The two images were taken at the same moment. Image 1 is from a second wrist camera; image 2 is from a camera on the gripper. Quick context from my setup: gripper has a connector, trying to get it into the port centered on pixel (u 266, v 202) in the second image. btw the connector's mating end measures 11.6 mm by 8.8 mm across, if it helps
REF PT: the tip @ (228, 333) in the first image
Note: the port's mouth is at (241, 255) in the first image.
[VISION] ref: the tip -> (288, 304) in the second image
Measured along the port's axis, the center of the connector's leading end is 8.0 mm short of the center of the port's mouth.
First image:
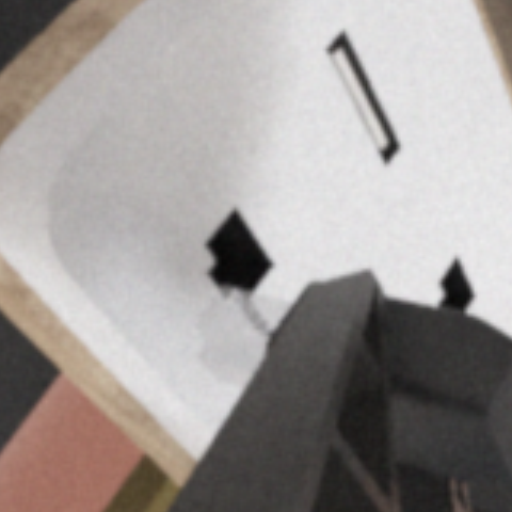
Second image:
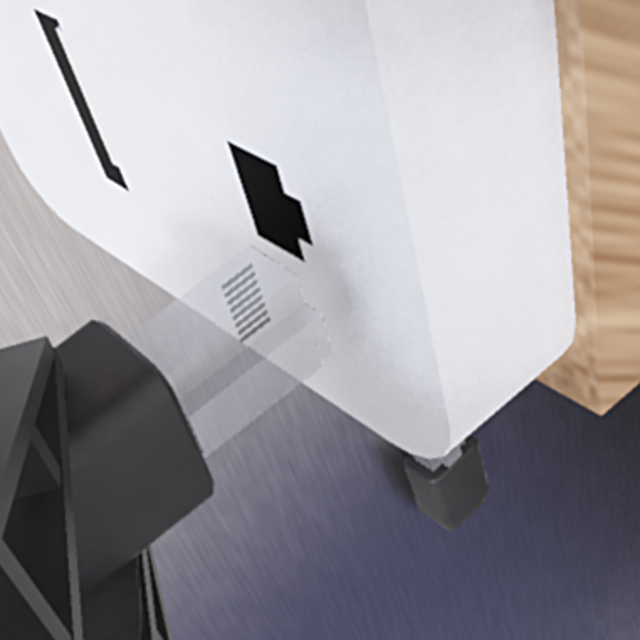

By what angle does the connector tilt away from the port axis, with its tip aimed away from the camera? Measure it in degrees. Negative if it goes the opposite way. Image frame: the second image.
-1
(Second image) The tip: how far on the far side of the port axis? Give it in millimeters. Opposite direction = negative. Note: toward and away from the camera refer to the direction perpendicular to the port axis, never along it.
-8
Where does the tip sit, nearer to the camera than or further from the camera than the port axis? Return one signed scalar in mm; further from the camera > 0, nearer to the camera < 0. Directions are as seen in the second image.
-8
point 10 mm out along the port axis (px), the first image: (292, 267)
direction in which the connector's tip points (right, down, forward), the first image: [-0.78, -0.23, 0.58]
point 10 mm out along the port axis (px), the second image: (189, 264)
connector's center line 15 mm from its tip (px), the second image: (158, 405)
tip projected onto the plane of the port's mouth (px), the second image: (354, 250)
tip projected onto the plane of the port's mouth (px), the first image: (188, 320)
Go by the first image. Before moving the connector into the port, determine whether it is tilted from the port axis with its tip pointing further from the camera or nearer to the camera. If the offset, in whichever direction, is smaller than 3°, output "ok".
ok
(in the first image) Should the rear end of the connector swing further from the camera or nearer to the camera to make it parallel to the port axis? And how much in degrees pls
1° nearer
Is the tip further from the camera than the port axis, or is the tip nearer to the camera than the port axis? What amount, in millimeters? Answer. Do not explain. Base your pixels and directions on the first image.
6 mm nearer
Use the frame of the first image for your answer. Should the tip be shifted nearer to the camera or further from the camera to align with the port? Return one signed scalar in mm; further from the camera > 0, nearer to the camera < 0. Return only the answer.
6
